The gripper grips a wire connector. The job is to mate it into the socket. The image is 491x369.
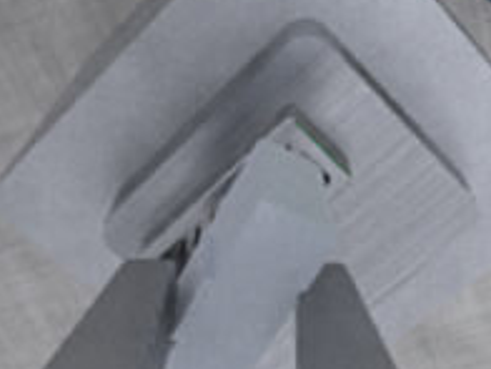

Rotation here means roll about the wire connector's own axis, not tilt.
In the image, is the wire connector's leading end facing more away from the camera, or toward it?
away

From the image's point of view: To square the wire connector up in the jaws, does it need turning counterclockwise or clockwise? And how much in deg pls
counterclockwise, 28°

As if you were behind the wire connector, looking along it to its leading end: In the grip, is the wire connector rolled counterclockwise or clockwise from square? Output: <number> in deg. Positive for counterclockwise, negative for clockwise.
-28

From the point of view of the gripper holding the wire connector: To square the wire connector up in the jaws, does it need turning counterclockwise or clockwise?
counterclockwise
